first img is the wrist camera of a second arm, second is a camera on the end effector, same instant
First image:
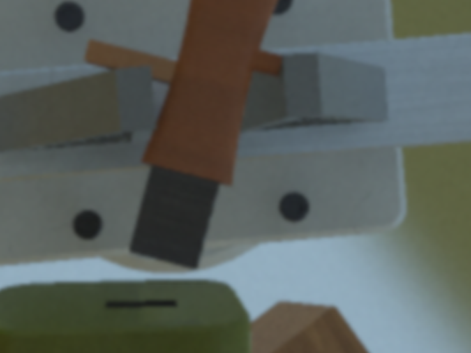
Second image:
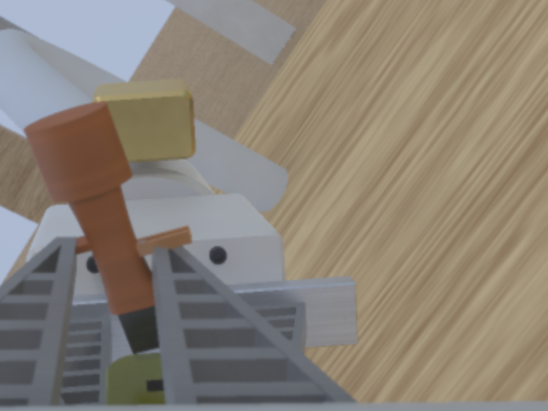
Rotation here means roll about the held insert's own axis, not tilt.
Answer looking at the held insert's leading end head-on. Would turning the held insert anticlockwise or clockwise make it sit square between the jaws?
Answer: clockwise
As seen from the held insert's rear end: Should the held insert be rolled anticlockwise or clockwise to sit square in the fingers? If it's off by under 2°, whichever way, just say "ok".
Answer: anticlockwise
